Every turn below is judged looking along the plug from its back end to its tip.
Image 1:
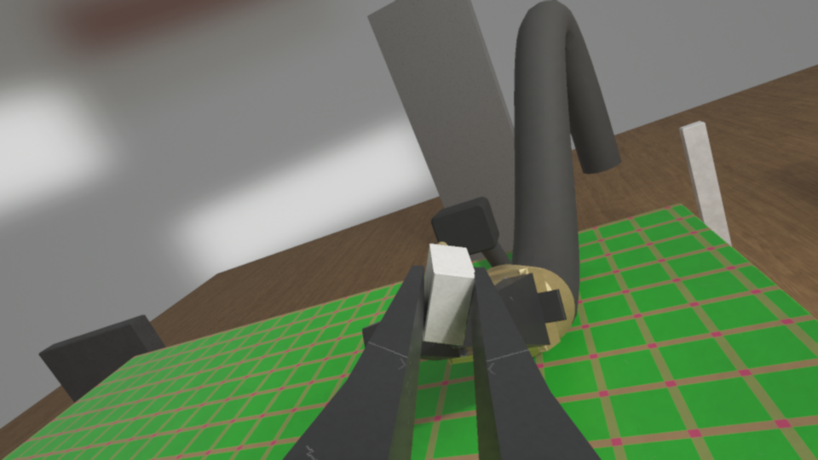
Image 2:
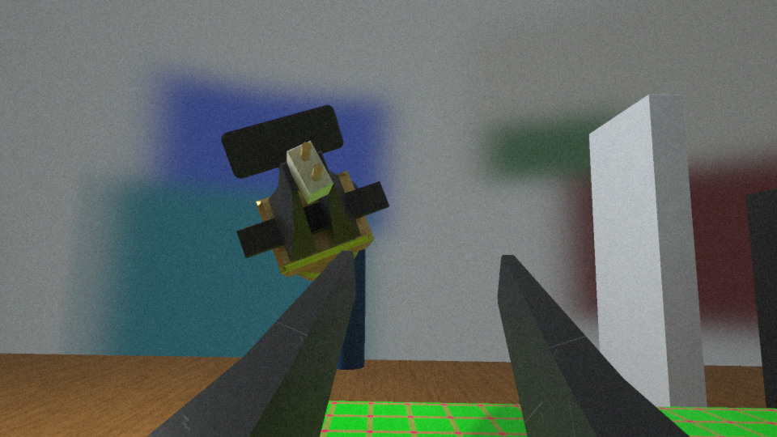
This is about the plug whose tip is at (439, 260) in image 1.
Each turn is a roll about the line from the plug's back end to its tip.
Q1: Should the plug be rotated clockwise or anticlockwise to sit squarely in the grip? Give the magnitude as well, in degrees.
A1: 8° anticlockwise
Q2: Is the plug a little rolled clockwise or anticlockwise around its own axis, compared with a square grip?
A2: clockwise
